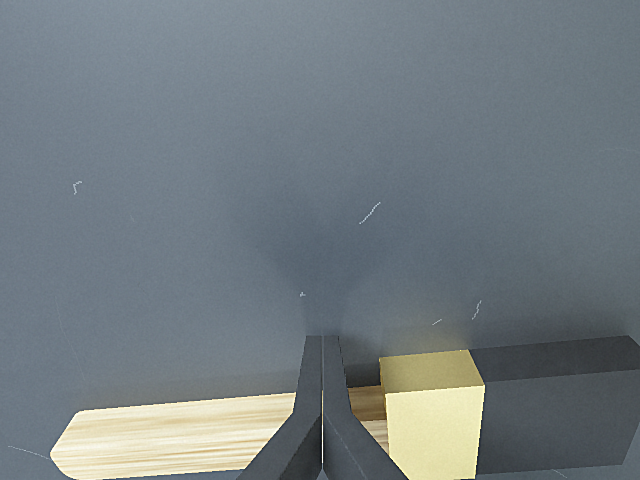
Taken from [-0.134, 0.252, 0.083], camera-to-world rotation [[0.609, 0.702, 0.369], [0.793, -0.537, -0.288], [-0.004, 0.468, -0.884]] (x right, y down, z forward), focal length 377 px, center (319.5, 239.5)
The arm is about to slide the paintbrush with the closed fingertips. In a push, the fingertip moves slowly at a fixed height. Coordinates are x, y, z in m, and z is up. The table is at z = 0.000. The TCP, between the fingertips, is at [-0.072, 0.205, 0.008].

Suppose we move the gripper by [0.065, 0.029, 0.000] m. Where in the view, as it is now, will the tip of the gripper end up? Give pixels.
[520, 443]

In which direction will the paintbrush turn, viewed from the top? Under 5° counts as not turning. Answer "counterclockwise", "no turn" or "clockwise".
clockwise

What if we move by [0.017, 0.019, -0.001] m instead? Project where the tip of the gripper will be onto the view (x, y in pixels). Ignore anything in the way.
[414, 366]

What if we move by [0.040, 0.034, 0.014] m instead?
[525, 436]
